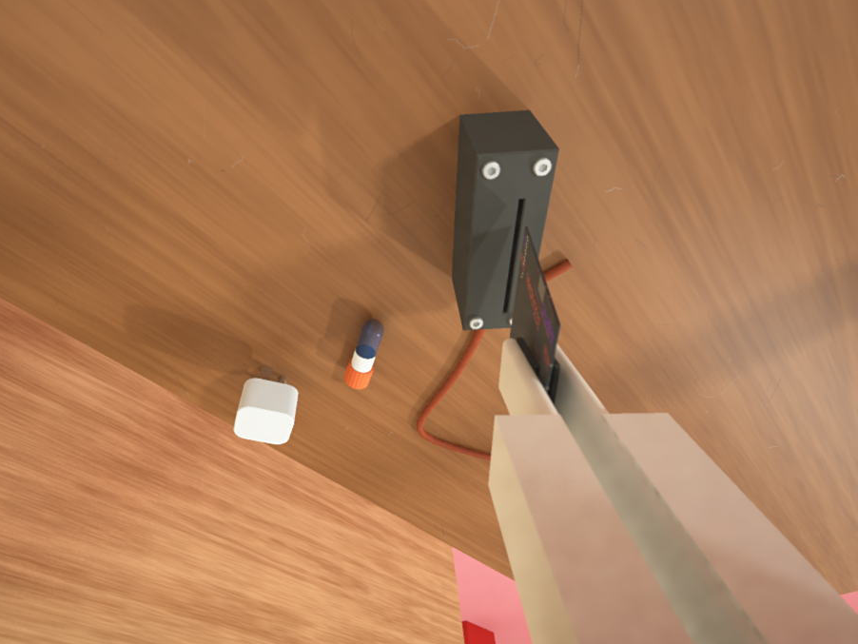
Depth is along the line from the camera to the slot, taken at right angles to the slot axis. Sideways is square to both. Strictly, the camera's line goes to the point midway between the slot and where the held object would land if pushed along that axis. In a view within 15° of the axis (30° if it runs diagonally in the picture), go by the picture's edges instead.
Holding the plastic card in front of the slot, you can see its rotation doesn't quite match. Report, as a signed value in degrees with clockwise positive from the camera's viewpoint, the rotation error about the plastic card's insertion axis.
+2 degrees

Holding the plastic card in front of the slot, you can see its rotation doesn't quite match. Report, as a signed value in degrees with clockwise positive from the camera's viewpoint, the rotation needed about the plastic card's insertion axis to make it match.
-2 degrees

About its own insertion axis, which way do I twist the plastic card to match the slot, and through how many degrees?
Counterclockwise, through 2 degrees.

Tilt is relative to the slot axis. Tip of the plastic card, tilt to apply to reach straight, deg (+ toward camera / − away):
17°

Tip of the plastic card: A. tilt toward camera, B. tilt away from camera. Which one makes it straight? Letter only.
A

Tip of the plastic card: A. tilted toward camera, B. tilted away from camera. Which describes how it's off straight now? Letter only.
B

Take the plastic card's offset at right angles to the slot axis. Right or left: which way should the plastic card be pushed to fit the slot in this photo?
It should be pushed to the right.

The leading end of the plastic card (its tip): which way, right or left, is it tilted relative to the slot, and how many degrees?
Right, 4°

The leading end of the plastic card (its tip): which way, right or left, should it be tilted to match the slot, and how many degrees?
Left, 4°

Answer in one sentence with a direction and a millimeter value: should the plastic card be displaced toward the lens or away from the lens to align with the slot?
It should be displaced 6.5 mm toward the lens.

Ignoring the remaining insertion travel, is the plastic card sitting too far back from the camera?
Yes.
